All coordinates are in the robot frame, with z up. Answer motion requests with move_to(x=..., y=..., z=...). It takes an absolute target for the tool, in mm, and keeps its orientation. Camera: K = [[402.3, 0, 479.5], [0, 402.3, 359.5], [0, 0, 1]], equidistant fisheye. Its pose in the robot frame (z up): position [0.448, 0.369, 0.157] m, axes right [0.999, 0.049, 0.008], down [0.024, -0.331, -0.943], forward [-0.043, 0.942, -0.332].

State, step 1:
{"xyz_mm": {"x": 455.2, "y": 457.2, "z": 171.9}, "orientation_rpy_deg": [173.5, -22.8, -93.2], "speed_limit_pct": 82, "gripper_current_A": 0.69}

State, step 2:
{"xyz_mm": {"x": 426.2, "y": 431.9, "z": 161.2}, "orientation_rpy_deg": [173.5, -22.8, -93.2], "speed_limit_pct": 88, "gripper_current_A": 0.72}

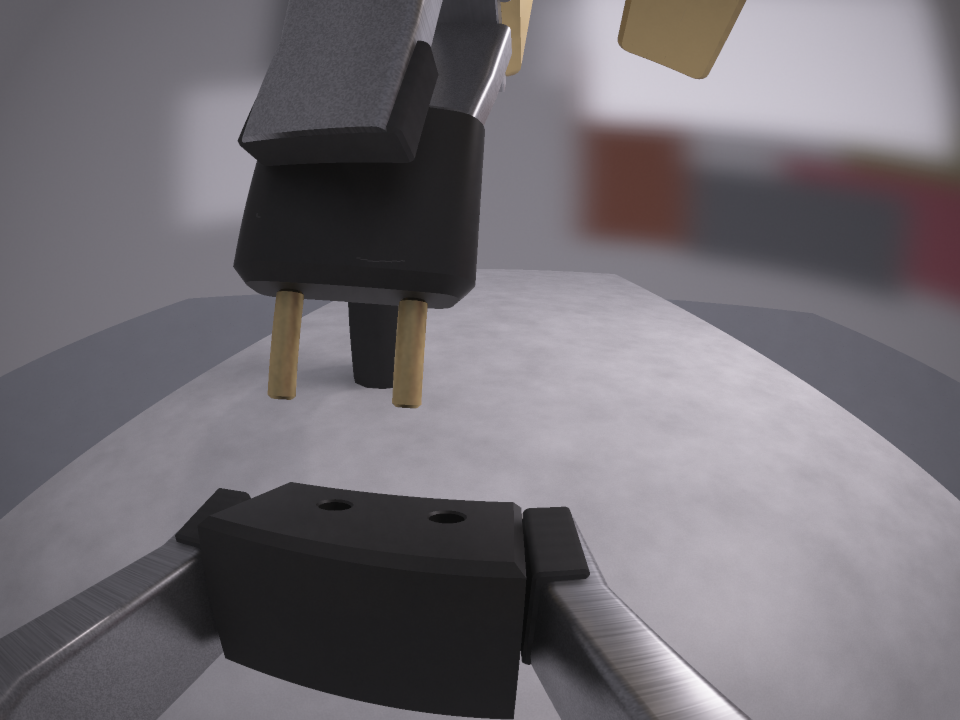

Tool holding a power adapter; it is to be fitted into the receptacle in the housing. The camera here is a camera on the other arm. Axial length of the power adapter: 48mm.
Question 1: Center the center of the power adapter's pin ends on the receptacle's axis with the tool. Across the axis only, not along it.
move_to(x=431.9, y=436.4, z=159.3)
